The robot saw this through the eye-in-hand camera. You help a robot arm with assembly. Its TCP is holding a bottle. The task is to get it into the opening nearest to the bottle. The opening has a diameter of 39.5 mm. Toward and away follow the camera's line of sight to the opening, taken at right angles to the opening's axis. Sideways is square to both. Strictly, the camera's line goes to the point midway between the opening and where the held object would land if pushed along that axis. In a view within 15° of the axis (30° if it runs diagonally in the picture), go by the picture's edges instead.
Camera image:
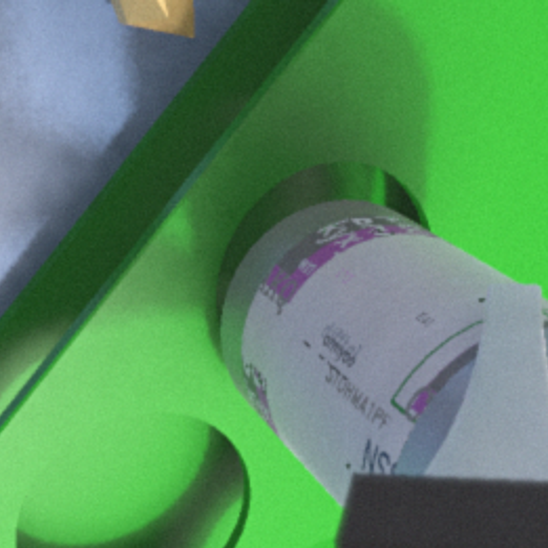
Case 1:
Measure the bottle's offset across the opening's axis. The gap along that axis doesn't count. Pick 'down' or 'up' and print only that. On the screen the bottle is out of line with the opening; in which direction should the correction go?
up
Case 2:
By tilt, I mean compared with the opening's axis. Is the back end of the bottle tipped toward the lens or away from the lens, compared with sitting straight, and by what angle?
Toward the lens, 6°
